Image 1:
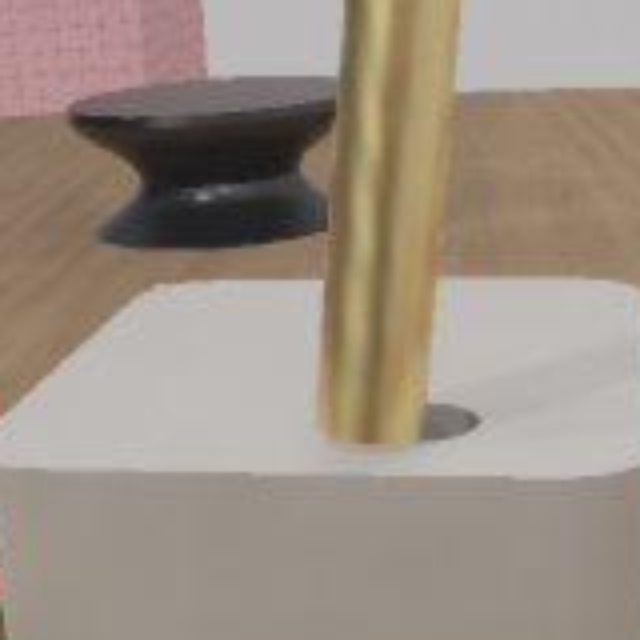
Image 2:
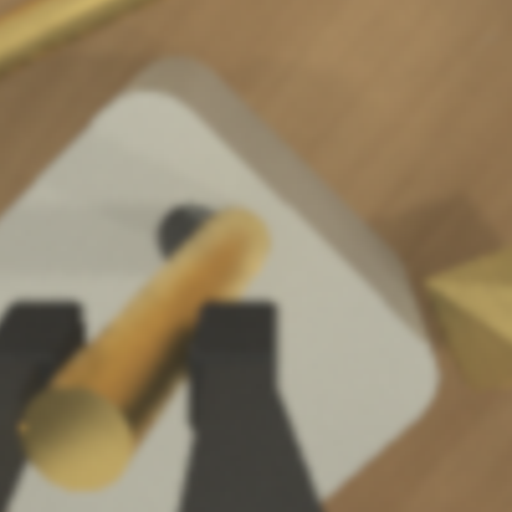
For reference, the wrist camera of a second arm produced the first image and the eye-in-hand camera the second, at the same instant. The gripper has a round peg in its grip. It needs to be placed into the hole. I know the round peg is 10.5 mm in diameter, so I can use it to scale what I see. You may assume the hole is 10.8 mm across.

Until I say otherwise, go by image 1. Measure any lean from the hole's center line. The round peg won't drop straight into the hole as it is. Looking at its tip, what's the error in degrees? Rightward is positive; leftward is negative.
-7°
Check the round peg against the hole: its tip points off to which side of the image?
Left
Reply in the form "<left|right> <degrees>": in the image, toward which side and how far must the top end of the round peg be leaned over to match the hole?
left 7
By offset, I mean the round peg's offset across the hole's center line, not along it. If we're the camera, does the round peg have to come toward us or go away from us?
away from us
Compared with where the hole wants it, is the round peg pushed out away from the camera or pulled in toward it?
Pulled in
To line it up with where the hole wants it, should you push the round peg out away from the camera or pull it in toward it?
Push out
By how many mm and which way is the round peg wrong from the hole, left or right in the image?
5.3 mm left
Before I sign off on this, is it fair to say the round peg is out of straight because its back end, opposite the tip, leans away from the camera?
Yes
